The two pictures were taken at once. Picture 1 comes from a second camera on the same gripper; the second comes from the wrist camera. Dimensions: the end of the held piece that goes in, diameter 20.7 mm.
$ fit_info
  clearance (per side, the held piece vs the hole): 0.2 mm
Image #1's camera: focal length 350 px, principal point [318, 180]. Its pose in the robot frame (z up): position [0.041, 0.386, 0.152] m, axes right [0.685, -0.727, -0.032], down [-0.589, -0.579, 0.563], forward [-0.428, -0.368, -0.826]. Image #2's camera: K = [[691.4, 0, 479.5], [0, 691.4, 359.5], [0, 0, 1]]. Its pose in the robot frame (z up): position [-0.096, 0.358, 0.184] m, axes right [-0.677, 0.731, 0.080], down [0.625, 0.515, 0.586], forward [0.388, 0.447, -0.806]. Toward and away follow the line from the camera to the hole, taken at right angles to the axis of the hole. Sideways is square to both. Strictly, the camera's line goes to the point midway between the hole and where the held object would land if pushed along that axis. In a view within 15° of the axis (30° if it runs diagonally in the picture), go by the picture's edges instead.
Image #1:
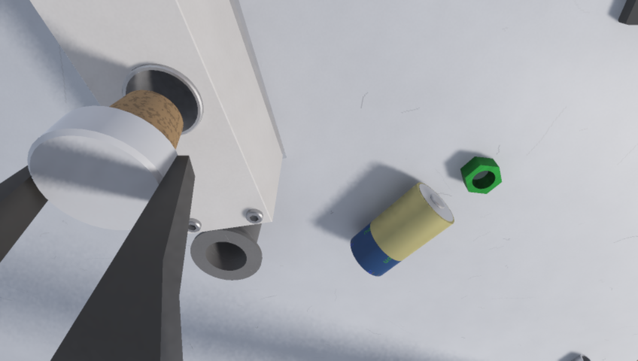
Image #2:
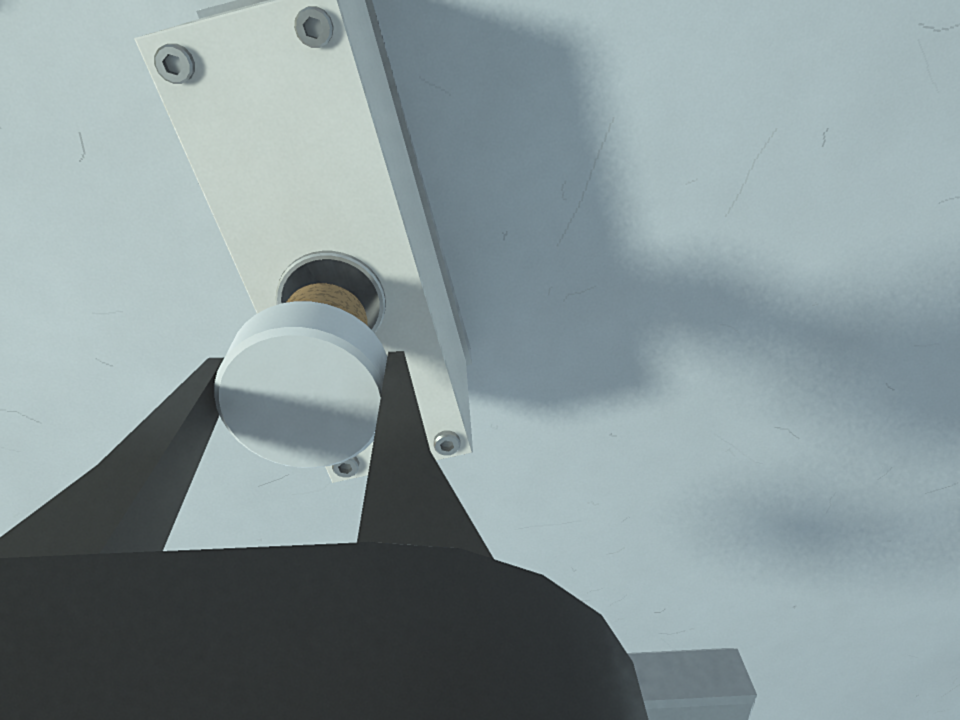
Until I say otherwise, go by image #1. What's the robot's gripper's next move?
It's lined up and straight, so slide it straight in.
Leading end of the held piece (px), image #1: [152, 118]
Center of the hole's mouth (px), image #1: [162, 103]
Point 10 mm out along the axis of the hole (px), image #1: [149, 120]
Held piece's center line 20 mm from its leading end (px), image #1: [120, 159]
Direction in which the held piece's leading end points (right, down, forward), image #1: [0.01, -0.64, 0.77]
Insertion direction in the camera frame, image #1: [0.01, -0.64, 0.77]
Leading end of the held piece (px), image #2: [325, 321]
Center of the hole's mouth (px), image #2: [330, 304]
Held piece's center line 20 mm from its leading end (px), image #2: [310, 372]
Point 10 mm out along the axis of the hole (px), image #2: [324, 325]
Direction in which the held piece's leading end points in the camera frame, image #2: [-0.06, -0.51, 0.86]
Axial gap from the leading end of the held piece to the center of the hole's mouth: 8.4 mm
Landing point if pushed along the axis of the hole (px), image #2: [330, 303]
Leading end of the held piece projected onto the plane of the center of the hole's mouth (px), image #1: [162, 104]
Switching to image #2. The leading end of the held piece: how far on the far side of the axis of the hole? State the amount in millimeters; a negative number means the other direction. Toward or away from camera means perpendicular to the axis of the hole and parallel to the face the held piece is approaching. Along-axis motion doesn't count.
-0.2
